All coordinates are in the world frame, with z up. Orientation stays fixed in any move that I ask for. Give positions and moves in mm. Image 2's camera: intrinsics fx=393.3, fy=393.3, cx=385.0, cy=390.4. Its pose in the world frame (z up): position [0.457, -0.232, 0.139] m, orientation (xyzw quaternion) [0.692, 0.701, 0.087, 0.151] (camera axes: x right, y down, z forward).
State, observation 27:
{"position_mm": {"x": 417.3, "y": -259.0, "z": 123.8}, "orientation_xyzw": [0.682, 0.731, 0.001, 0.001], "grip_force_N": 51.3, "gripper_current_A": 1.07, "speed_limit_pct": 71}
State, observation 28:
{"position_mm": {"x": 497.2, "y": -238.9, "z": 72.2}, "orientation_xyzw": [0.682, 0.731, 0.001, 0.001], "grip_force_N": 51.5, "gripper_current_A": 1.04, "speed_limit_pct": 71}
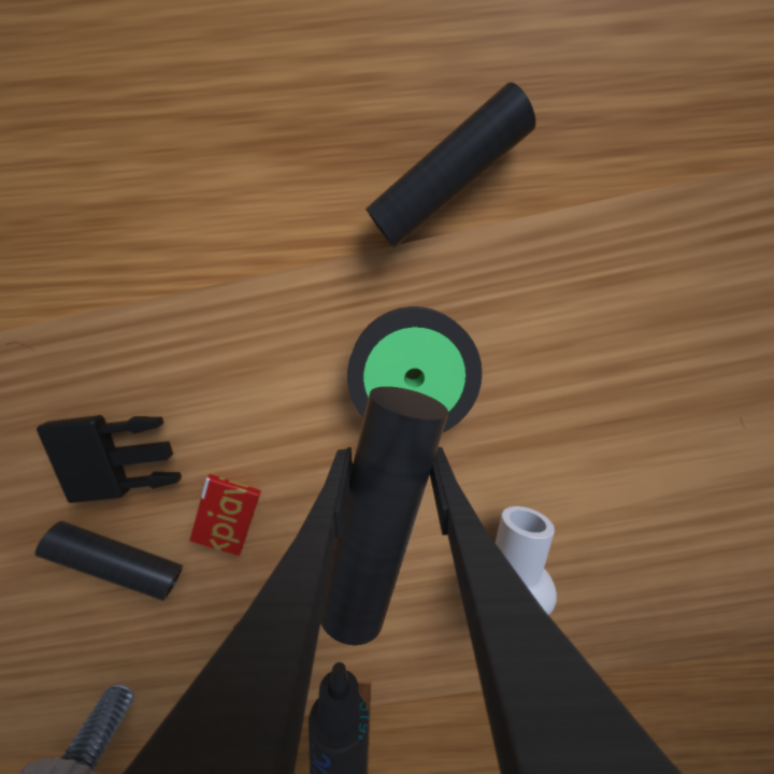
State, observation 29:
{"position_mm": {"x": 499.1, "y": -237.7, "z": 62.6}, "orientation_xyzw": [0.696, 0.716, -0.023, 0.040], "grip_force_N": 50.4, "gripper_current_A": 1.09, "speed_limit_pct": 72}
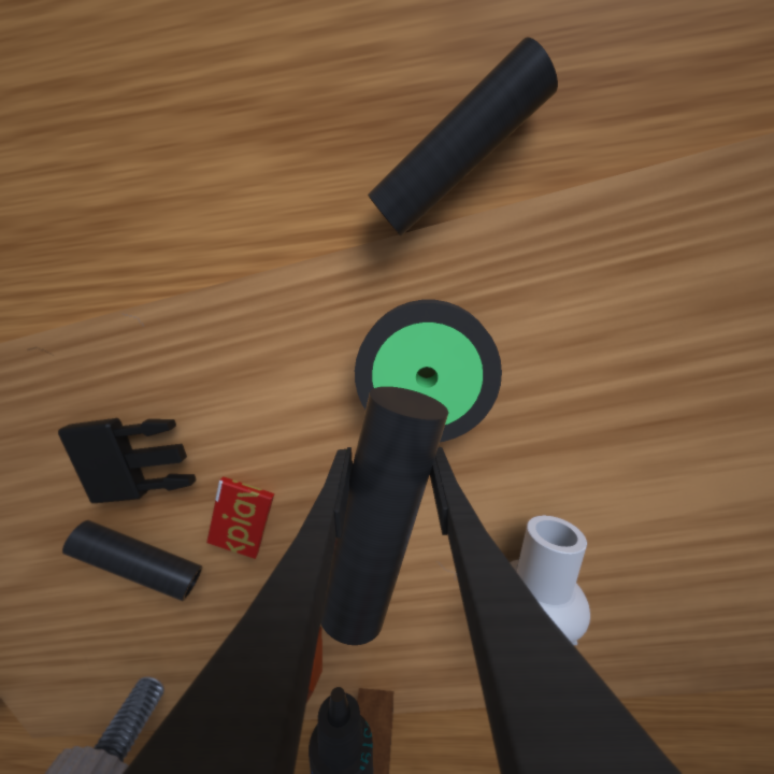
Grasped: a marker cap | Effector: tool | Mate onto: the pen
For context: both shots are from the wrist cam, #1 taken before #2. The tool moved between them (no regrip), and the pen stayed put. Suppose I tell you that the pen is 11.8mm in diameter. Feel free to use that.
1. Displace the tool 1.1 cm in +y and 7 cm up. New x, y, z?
{"x": 499.1, "y": -226.7, "z": 132.6}
